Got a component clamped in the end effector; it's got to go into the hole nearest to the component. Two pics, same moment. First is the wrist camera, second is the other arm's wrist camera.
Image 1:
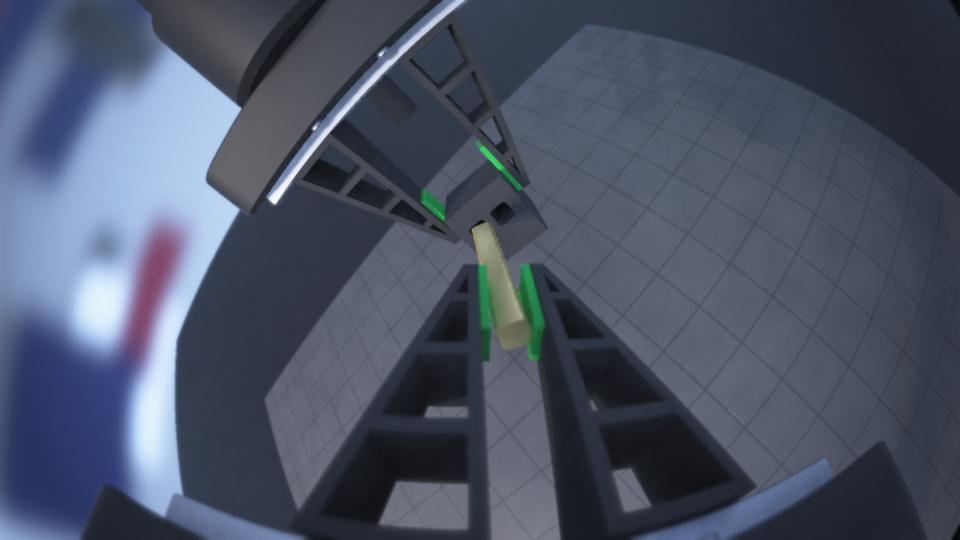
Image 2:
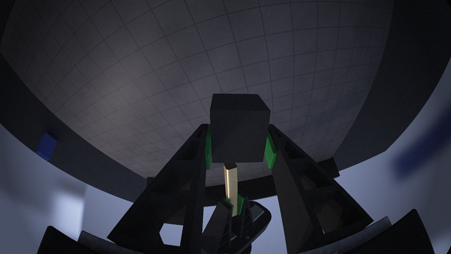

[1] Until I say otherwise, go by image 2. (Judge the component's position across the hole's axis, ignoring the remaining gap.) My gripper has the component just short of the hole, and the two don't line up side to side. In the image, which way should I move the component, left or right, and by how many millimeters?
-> Left, 3.1 mm

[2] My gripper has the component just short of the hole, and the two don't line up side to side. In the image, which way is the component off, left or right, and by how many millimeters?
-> Right, 3.1 mm

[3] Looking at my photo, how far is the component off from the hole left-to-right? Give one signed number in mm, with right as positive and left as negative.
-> +3.1 mm

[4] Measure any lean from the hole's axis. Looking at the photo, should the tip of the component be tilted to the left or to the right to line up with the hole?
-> To the right.

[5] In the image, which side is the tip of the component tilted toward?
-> Left

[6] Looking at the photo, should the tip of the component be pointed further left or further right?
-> It should be pointed further right.

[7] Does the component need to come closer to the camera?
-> No.

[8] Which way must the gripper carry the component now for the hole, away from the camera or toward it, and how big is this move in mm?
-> Away from the camera, 2.6 mm.
